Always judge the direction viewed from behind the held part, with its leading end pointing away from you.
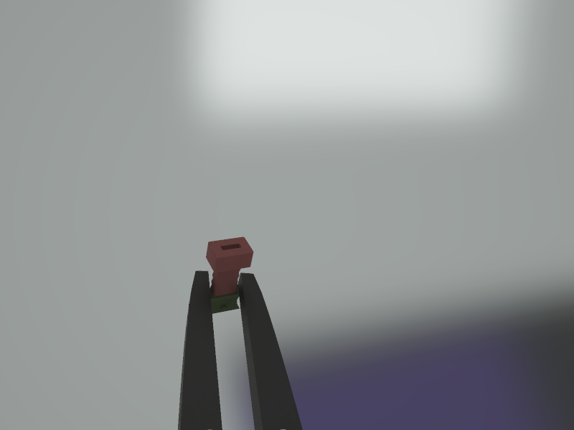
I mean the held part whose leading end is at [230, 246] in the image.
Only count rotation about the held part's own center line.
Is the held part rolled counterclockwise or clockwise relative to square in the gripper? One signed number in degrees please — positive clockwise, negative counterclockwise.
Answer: 17

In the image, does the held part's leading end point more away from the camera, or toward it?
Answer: Toward
